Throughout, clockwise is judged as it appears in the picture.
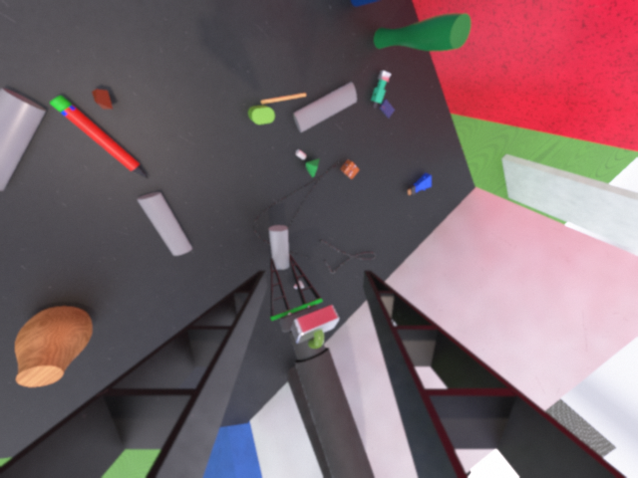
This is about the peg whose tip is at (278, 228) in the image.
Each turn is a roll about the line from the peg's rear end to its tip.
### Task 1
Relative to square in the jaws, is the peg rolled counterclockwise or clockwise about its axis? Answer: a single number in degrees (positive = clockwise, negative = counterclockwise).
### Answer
19
